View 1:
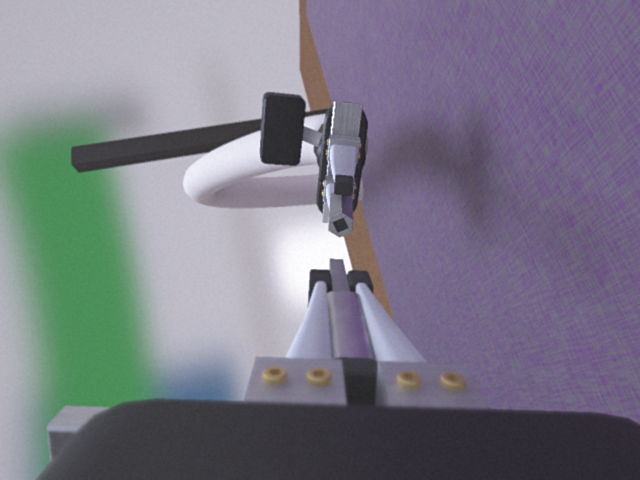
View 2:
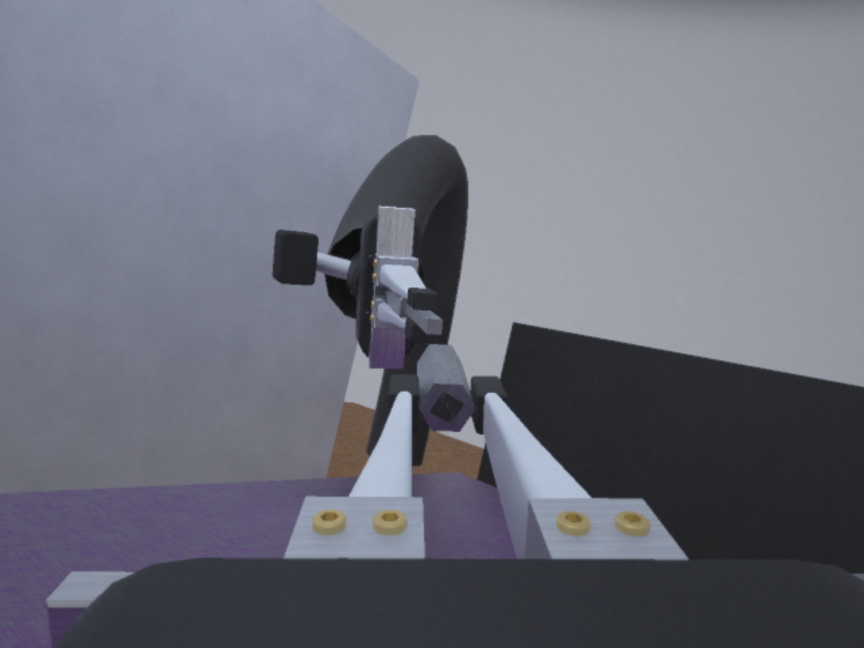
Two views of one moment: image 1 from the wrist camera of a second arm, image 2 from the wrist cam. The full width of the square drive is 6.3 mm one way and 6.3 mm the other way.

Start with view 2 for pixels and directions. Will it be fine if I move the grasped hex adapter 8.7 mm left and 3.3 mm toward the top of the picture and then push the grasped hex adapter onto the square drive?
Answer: No. That move goes the wrong way. Tilt the grasped hex adapter's back end 10.3 degrees right, pivoting on its leading end. Turn it 28.1 degrees counterclockwise, as seen from its back end. Shift the grasped hex adapter 8.7 mm right and 3.3 mm toward the top of the picture. Then guide it straight on.
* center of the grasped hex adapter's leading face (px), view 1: (340, 225)
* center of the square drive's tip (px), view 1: (336, 265)
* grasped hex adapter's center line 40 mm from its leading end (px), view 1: (340, 201)
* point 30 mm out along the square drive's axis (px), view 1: (333, 248)
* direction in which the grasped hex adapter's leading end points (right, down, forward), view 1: [-0.04, 0.39, -0.92]
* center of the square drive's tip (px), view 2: (434, 326)
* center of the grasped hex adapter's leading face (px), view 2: (439, 363)
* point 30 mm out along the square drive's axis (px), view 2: (452, 341)
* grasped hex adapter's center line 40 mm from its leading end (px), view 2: (446, 404)
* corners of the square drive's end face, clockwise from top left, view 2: (427, 318), (442, 319), (441, 334), (426, 334)
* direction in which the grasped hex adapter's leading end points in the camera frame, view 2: [-0.03, -0.21, 0.98]
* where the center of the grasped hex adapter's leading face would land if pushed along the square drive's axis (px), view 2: (413, 335)
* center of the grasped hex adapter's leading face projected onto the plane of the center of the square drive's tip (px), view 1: (346, 246)
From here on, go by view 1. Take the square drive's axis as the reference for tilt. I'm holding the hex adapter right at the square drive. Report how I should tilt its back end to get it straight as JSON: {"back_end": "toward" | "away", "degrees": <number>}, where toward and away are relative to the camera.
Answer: {"back_end": "away", "degrees": 9.4}
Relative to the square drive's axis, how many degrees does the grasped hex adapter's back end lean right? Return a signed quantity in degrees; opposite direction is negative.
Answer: 4.7
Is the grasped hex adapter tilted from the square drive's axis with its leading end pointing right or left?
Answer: left
